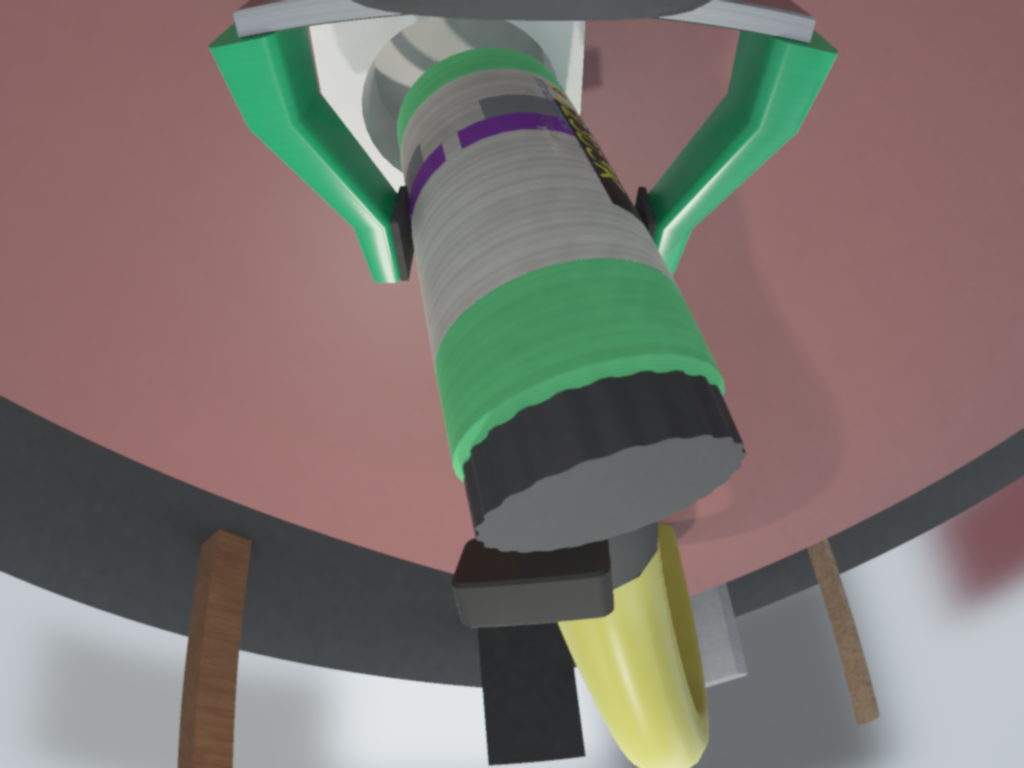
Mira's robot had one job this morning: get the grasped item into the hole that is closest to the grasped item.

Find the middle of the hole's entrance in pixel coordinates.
(460, 105)
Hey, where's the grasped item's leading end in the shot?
(482, 121)
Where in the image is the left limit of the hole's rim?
(362, 117)
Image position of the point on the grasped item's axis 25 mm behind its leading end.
(498, 163)
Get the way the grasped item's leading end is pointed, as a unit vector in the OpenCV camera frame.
[-0.22, -0.83, 0.51]
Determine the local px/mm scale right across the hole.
3.1
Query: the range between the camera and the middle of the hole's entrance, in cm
18.9 cm
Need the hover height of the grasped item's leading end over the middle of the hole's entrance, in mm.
5.0
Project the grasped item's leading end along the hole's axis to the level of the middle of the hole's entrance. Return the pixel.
(481, 115)
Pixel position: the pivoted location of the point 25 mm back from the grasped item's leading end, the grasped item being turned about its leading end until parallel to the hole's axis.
(486, 154)
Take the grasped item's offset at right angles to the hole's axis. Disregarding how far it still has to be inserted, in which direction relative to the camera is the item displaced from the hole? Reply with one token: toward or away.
away
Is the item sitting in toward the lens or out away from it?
out
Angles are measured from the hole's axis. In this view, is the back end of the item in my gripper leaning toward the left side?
No
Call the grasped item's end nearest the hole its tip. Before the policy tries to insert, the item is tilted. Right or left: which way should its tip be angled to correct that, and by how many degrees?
Right, 8 degrees
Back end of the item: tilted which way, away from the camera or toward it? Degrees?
Away from the camera, 8°
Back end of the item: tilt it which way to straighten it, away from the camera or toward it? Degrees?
Toward the camera, 8°
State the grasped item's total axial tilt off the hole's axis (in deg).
11
